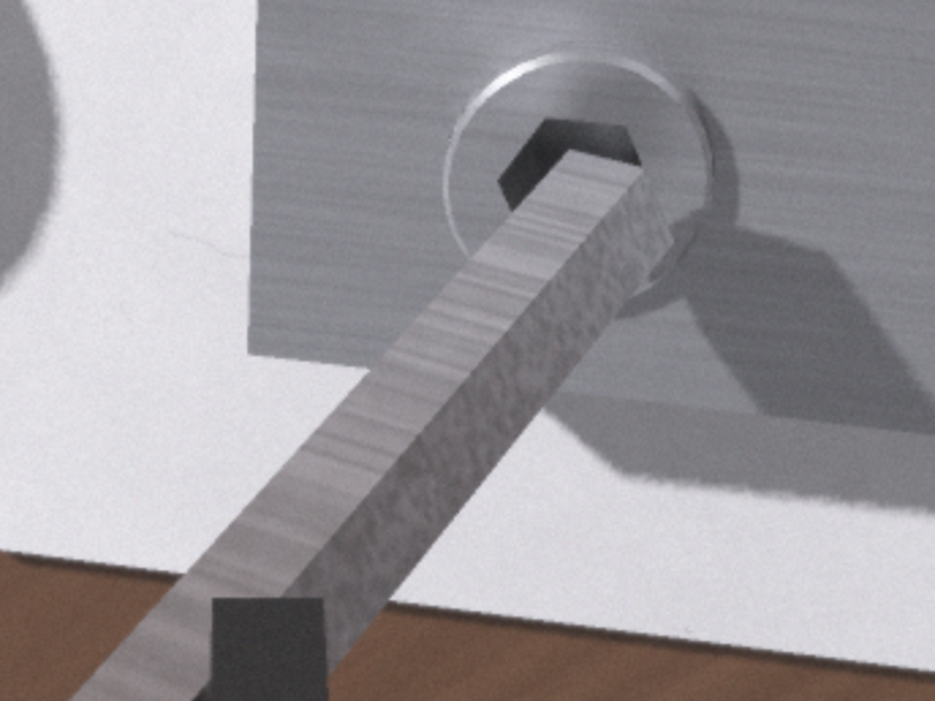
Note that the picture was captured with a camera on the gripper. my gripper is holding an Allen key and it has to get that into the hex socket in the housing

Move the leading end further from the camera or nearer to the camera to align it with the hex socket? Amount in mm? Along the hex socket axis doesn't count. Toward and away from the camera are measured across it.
1 mm further
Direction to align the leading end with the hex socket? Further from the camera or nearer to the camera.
Further
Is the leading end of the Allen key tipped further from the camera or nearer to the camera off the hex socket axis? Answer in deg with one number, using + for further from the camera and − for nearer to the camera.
-5
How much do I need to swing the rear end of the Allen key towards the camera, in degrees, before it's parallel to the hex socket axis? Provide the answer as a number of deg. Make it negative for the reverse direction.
5
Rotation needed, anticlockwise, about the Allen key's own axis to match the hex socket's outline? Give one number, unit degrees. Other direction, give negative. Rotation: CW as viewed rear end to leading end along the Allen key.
-2
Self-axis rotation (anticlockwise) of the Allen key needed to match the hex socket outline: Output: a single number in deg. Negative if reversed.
-2
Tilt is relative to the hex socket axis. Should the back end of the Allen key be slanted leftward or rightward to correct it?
It should be slanted rightward.
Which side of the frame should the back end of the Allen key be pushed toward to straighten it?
Right
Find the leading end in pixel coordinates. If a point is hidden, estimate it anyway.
[603, 218]
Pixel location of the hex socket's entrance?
[575, 189]
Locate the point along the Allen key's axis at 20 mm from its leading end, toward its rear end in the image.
[449, 399]
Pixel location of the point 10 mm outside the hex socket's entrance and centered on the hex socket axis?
[563, 267]
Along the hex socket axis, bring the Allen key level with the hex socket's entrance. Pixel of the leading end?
[610, 170]
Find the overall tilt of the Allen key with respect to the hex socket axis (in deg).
20
